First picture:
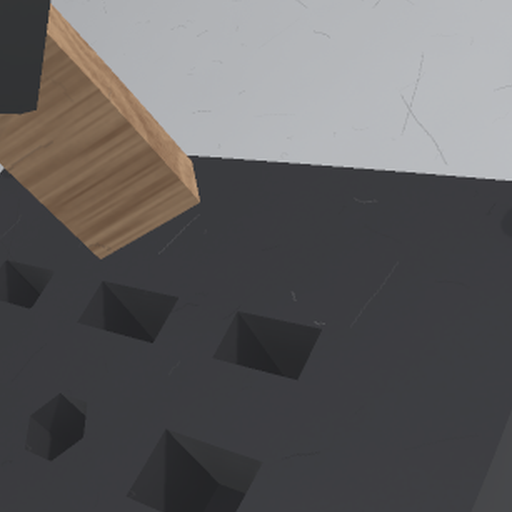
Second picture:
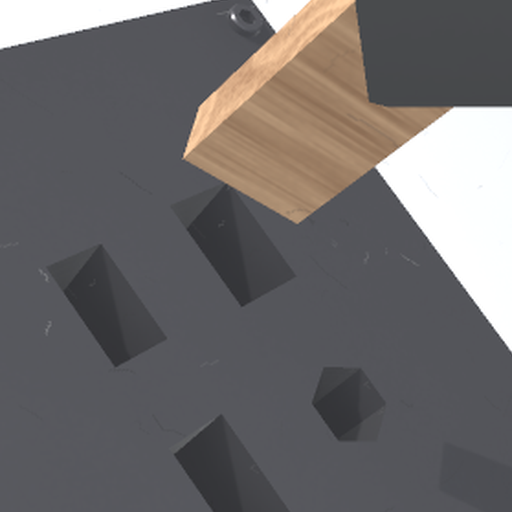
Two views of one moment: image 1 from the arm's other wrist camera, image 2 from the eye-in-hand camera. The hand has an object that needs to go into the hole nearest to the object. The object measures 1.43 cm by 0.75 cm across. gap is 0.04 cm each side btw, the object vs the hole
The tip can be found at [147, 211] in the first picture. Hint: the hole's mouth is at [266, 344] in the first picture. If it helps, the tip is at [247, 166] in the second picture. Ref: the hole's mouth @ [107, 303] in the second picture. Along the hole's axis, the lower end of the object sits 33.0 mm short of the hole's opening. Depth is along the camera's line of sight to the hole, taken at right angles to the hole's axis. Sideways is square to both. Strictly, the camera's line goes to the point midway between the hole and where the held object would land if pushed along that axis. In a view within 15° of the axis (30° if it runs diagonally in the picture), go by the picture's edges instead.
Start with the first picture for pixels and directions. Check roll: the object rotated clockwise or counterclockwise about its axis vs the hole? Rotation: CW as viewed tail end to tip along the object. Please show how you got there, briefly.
Across its tip, its midline runs from [100, 239] to [197, 182]
Matched to the hole, that would run from [108, 209] to [190, 214]
So it's rolled about 39° counterclockwise
Answer: counterclockwise
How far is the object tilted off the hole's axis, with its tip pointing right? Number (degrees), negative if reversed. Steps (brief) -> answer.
Tip at [147, 211]
20 mm back along its center line: [43, 103]
If it were straight, that would be at [58, 97]
The difference has a component of 15.7 px left
At about 9.18 px/mm, that's 15.7 / 9.18 = 1.7 mm
Its tail end leans asin(1.7 / 20) = 5° that way, so its tip points right
Answer: 5
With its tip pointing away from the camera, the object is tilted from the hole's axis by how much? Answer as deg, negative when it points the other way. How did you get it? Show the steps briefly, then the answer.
If it were straight, the object would be seen about 51° from end-on
It's seen about 55° from end-on
Its tail end leans 55 - 51 = 4° away from the camera, so its tip points toward the camera
Answer: -4
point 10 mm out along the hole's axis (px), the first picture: [239, 306]
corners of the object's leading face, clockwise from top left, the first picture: [99, 219], [193, 162], [201, 203], [101, 260]
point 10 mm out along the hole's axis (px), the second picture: [140, 265]
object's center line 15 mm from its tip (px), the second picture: [331, 95]
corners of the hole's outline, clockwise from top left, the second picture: [45, 267], [100, 243], [167, 338], [115, 367]
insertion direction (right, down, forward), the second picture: [-0.59, 0.51, 0.63]
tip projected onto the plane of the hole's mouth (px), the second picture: [125, 305]
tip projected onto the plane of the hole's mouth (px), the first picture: [253, 353]
